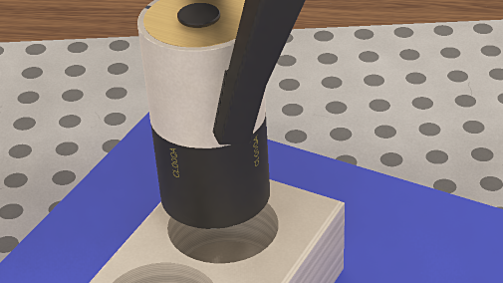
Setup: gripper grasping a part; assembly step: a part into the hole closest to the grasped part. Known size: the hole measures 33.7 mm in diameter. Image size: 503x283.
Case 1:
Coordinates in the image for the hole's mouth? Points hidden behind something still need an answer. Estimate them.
[223, 225]
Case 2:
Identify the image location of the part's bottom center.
[215, 194]
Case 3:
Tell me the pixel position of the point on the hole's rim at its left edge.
[167, 229]
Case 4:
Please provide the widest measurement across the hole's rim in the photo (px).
111
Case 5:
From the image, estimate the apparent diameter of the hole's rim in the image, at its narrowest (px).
73
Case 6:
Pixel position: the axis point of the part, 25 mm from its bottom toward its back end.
[209, 127]
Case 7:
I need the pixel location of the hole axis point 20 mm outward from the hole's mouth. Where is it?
[219, 174]
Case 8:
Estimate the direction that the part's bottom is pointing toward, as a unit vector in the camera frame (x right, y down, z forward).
[0.00, 0.75, 0.66]
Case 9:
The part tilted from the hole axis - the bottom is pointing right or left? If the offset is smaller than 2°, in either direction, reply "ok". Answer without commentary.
ok
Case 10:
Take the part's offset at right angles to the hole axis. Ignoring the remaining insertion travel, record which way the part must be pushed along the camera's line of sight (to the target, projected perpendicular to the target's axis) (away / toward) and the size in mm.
Toward, 4.8 mm
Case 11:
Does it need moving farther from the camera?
No.
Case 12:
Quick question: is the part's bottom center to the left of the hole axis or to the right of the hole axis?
left
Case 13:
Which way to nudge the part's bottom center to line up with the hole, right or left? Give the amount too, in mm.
1.6 mm right
